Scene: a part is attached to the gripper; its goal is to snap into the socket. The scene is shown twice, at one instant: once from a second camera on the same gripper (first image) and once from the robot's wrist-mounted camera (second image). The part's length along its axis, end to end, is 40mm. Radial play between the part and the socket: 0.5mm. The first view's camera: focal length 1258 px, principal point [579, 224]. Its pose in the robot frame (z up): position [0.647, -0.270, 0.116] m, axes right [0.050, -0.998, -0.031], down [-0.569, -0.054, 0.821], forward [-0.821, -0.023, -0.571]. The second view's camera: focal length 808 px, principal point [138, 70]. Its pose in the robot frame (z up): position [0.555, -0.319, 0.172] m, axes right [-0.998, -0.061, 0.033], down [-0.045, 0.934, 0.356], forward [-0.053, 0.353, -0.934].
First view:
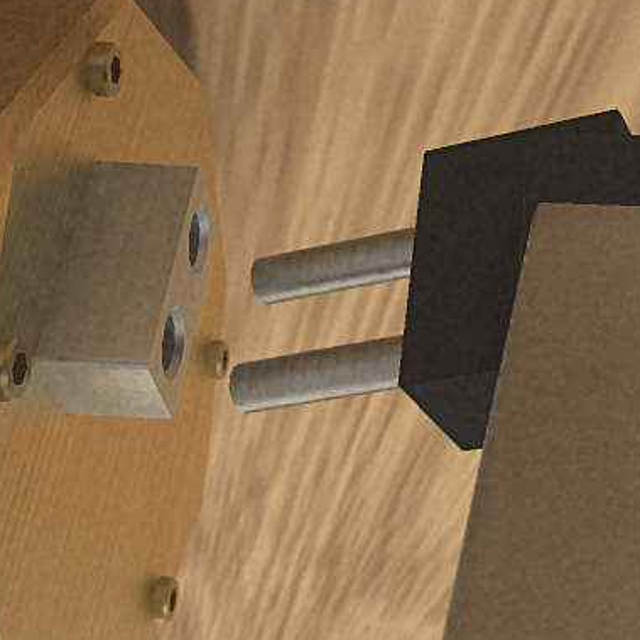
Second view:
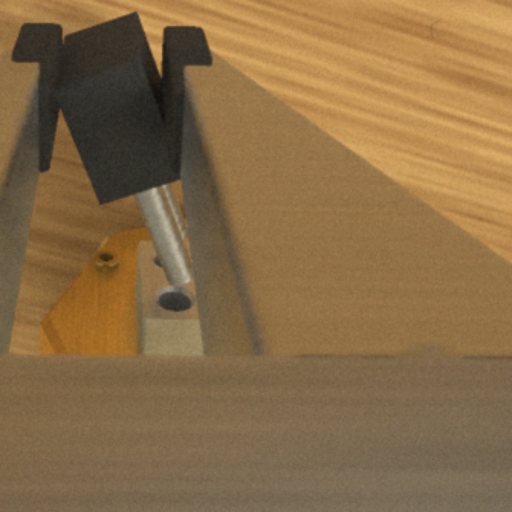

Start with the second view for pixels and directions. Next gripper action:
Tilt the part's back end 23 degrees to the right, pivoting on its tip. Shift the part 0.8 mm to the left and 4.2 mm away from the viewer. Then slide it straight in.
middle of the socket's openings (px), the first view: [186, 290]
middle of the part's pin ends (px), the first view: [253, 333]
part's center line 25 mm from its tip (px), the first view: [491, 289]
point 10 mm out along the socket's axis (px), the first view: [288, 295]
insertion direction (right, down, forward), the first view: [-1.00, -0.05, -0.02]
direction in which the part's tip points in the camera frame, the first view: [-0.94, 0.18, 0.28]
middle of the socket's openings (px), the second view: [172, 277]
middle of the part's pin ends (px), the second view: [178, 255]
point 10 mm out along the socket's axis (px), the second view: [176, 228]
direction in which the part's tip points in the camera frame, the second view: [0.33, 0.89, 0.33]
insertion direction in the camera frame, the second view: [-0.06, 0.93, 0.35]
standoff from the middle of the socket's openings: 7.3 mm
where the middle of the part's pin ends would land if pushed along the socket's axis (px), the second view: [175, 292]
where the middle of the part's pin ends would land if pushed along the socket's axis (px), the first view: [177, 329]
